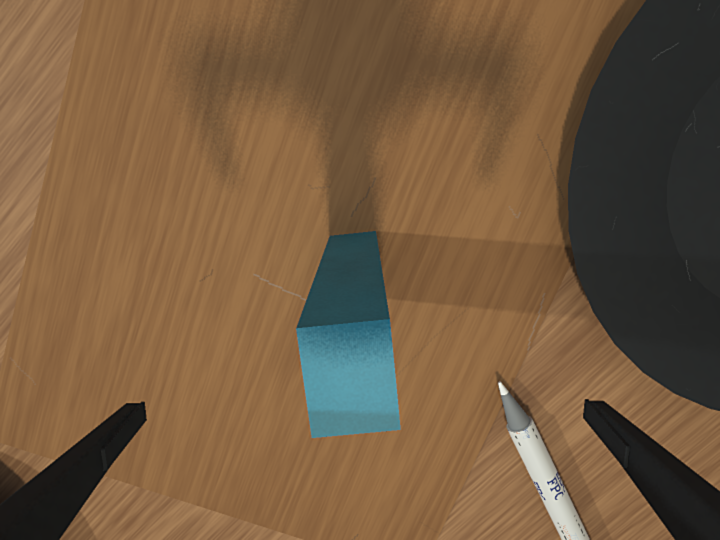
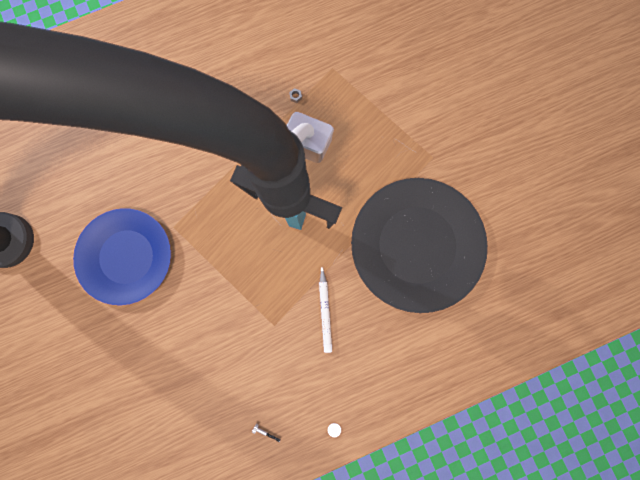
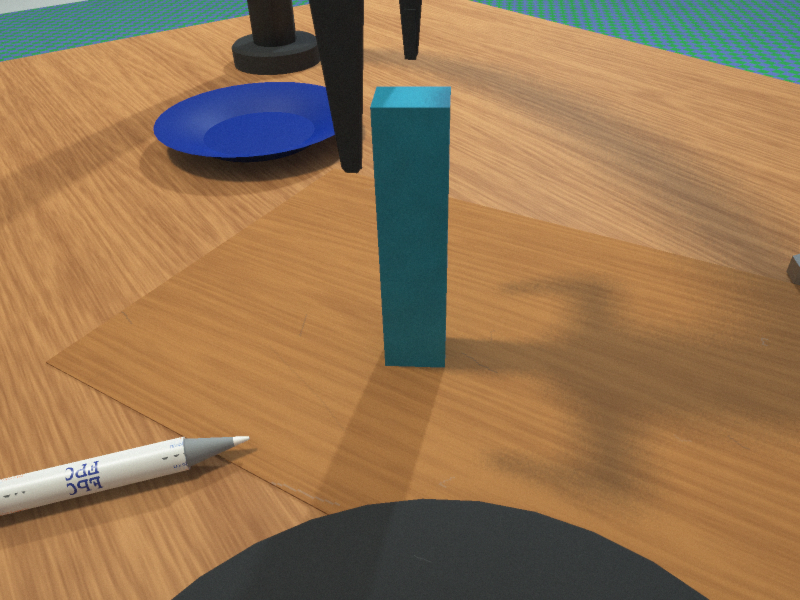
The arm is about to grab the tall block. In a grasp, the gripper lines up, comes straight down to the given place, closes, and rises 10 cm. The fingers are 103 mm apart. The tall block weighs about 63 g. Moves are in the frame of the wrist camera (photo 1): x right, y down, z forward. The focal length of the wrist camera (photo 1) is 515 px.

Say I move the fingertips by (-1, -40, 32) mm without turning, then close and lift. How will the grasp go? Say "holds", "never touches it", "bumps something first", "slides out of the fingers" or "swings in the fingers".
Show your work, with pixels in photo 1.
Open fingertips: (188, 248) and (534, 246)
Their height above the table: 79 mm
Way in: clear.
Between the pads: nothing. They close 6 mm to the side of it.
Answer: never touches it

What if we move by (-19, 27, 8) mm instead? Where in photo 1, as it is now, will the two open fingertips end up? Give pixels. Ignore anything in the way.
(84, 510) and (494, 508)

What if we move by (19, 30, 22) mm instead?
(246, 498) and (617, 496)

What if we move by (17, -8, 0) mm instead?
(219, 377) and (657, 374)

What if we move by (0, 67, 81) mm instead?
(231, 523) and (493, 522)
